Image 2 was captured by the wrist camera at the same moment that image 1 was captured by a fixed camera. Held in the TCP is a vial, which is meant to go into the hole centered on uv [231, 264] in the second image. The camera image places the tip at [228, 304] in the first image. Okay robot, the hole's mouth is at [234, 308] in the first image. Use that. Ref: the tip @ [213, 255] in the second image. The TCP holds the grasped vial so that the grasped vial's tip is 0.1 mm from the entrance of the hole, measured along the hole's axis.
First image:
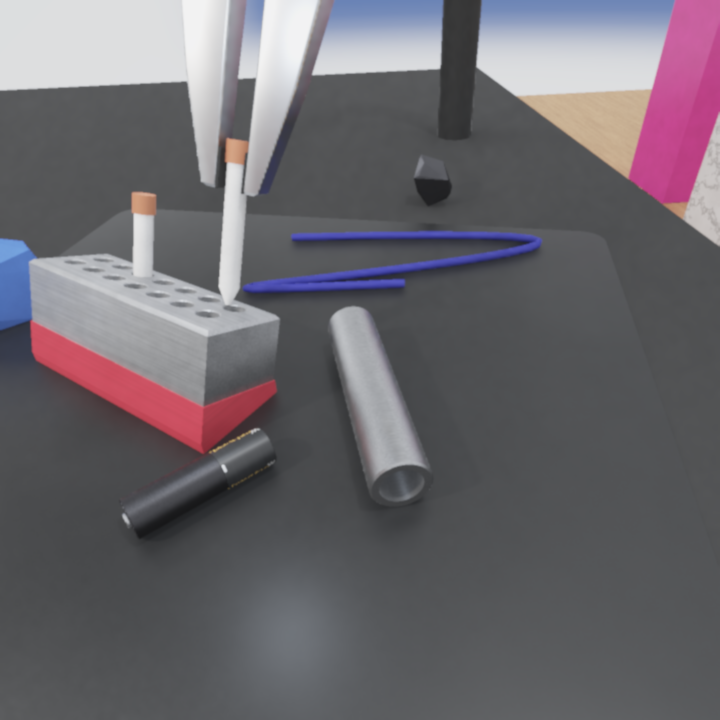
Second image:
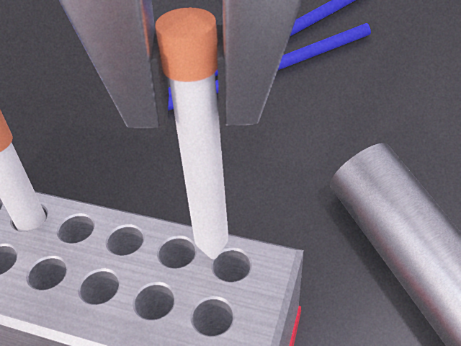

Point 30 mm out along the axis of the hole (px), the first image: [239, 250]
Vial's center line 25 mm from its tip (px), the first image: [231, 256]
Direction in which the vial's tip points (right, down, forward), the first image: [-0.16, 0.92, 0.35]
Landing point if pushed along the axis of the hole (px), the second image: [213, 255]
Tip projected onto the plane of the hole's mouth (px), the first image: [227, 304]
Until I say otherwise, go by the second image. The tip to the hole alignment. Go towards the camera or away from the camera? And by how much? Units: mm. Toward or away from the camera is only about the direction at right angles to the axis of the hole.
3.9 mm towards
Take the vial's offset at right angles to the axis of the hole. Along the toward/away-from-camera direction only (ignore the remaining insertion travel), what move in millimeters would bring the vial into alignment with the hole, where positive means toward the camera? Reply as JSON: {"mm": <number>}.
{"mm": 3.9}
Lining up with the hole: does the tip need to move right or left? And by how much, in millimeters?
5.2 mm right
